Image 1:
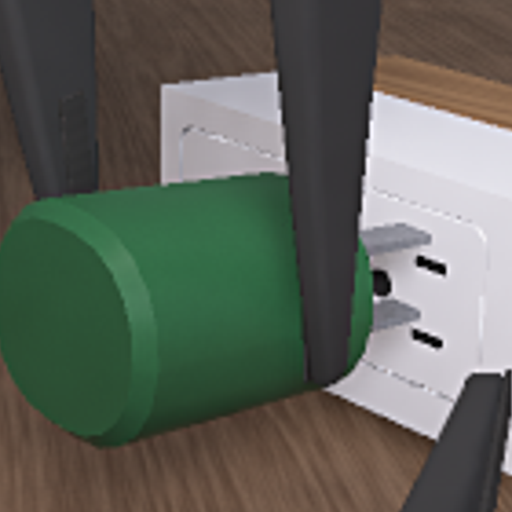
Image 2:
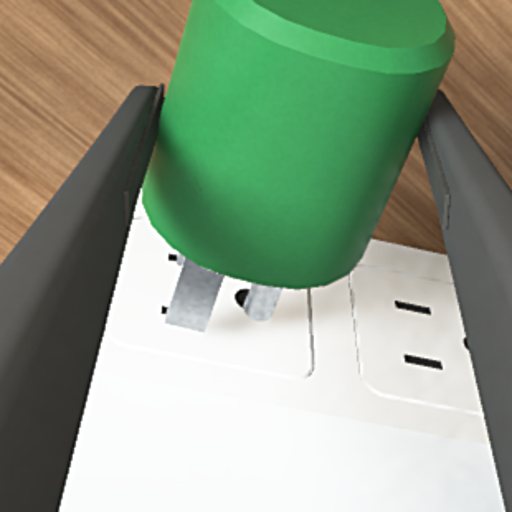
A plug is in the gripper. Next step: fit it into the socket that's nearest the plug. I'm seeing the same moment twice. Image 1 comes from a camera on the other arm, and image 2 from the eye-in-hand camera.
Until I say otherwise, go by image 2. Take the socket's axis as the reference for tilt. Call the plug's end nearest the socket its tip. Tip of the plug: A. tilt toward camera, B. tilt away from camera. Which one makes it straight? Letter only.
A
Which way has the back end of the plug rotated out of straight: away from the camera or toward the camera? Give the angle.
Toward the camera, 3°
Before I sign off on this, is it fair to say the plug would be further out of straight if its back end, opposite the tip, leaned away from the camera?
No
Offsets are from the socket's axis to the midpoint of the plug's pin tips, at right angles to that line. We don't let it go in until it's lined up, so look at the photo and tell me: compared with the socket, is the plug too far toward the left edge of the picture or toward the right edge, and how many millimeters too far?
Toward the right edge, 1.5 mm
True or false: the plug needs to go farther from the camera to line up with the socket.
True
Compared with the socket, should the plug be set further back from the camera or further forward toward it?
Further back
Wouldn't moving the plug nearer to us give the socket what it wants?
No
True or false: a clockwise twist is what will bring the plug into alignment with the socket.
False
